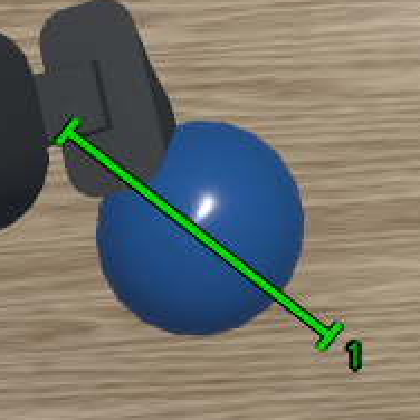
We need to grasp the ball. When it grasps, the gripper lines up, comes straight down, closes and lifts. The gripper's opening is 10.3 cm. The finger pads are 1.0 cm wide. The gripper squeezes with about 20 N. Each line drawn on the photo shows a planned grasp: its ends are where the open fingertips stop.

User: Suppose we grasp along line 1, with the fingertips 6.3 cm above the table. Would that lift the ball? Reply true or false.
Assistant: false
